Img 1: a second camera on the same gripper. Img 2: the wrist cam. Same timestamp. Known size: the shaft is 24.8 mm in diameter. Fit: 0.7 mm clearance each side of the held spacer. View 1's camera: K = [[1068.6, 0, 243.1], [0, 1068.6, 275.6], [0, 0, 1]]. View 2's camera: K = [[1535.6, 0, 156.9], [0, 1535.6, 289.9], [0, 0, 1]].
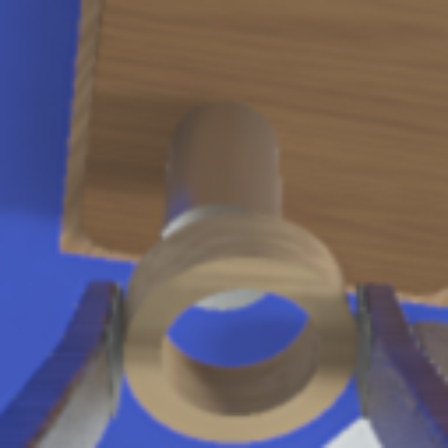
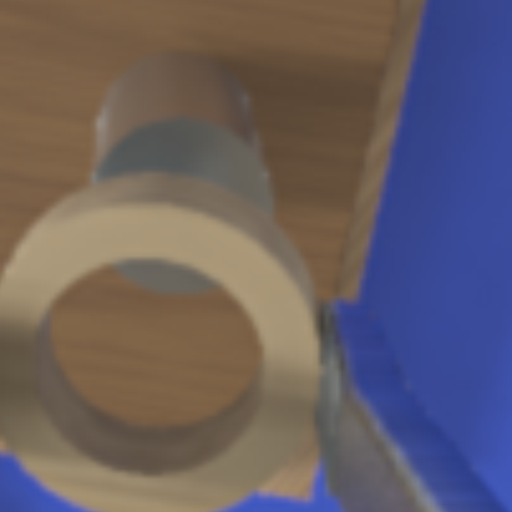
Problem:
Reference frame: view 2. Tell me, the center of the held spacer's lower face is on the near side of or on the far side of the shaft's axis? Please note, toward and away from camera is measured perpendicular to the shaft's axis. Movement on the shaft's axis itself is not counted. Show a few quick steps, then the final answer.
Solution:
View 2: leading end at (158, 327), shaft at (180, 208)
View 1: leading end at (235, 307), shaft at (220, 258)
Let g be the gap along the axis, d the offset away from view 2's camera, and s the offset to the right in view 2
s ≈ -3.3 mm
In view 2 it looks 14.1 mm out along the axis: 0.29 g + 0.96 d + 0.03 s = 14.1
In view 1 it looks 8.3 mm out along the axis: 0.55 g - 0.83 d + 0.06 s = 8.3
Solving: g = 25.9 mm, d = 7.0 mm
Answer: Far side
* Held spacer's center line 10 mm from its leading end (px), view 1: (239, 343)
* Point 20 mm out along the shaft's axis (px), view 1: (218, 319)
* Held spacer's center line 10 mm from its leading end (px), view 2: (150, 358)
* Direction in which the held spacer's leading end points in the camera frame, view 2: [0.08, -0.33, 0.94]
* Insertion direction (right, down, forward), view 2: [0.00, -0.34, 0.94]
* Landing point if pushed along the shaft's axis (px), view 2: (157, 257)
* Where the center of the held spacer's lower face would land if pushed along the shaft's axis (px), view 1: (236, 228)
